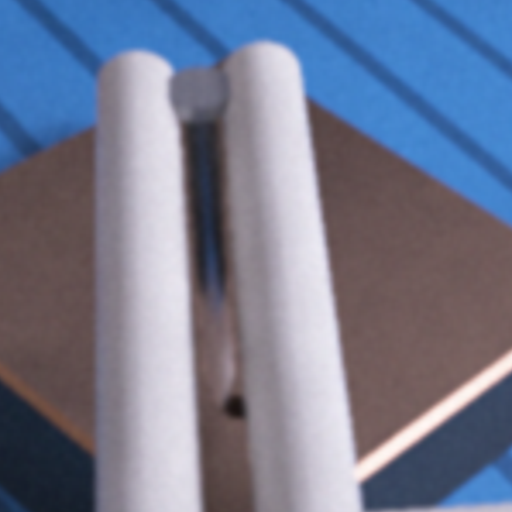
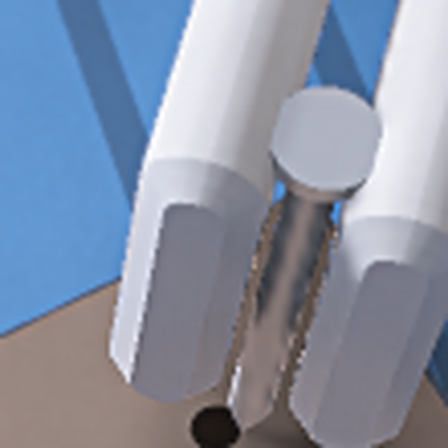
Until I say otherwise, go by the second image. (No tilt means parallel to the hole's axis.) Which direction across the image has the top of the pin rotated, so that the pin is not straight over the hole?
Right
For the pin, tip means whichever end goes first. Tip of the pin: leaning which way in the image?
Left
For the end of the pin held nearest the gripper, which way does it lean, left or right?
right
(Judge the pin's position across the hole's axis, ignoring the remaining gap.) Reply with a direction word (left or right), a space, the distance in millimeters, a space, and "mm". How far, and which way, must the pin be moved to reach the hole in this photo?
left 1.2 mm
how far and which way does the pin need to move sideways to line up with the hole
1.2 mm left
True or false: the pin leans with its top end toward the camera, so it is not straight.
True
